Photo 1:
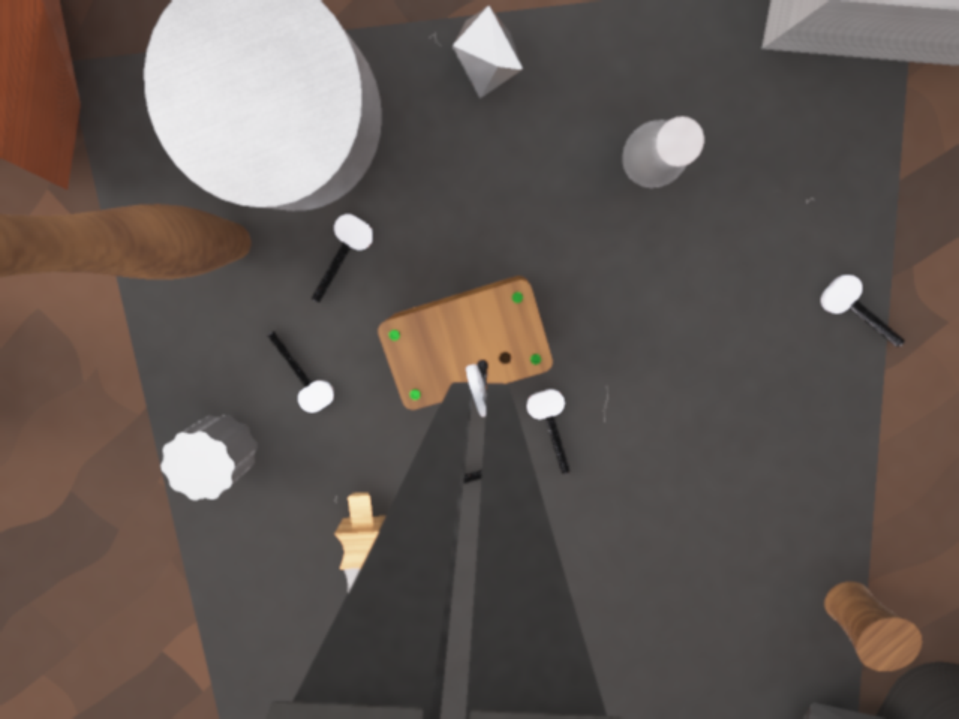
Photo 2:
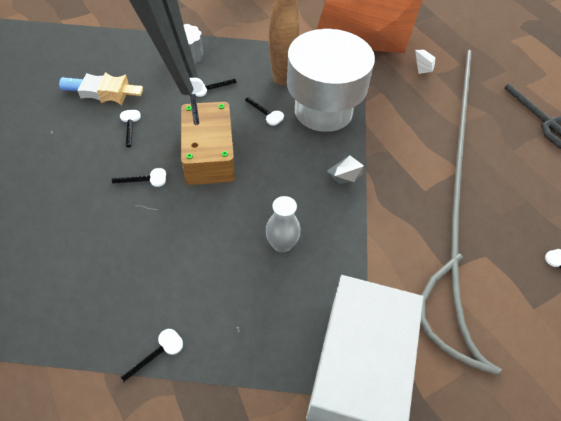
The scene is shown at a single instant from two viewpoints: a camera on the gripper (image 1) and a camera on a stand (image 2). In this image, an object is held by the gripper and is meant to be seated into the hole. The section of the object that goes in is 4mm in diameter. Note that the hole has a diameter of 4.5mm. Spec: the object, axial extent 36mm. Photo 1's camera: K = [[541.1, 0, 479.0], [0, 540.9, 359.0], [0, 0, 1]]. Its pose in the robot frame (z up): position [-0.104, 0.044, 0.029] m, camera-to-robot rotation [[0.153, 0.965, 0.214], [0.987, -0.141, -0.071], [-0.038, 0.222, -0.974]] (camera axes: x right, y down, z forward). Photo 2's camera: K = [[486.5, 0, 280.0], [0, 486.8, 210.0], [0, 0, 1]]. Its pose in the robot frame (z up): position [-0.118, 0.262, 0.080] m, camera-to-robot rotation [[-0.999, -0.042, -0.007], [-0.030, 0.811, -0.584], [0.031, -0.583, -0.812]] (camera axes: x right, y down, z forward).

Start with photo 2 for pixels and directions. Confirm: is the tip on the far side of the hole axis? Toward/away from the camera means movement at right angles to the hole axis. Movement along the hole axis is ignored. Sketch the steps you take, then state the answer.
Photo 2: tip at [196, 123], hole at [194, 145]
Photo 1: tip at [482, 364], hole at [505, 358]
Let g be the gap along the axis, d the offset away from photo 2's camera, and s the offset to the right in photo 2
s ≈ 3.5 mm
In photo 2 it looks 13.7 mm out along the axis: 0.69 g + 0.72 d - 0.01 s = 13.7
In photo 1 it looks -7.7 mm across the axis (right is positive): -0.94 d - 0.34 s = -7.7
Solving: g = 12.7 mm, d = 6.9 mm
=> yes

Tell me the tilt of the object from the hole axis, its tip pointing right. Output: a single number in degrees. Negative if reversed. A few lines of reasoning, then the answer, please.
Tip at [196, 123]
20 mm back along its center line: [193, 99]
If it were straight, that would be at [193, 99]
The difference has a component of 0.0 px right
At about 1.63 px/mm, that's 0.0 / 1.63 = 0.0 mm
Its tail end leans asin(0.0 / 20) = 0° that way
=> 0
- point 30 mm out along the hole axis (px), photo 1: [506, 380]
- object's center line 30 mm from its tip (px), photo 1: [479, 389]
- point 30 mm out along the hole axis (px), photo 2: [189, 111]
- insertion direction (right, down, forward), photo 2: [-0.03, 0.58, 0.81]
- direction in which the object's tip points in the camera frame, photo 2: [-0.03, 0.58, 0.81]
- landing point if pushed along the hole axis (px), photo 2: [198, 137]
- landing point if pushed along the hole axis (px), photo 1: [483, 356]

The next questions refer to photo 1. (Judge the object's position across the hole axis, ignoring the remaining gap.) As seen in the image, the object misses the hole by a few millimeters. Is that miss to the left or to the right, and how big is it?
To the left, 7.7 mm

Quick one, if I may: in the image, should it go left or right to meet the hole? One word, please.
right
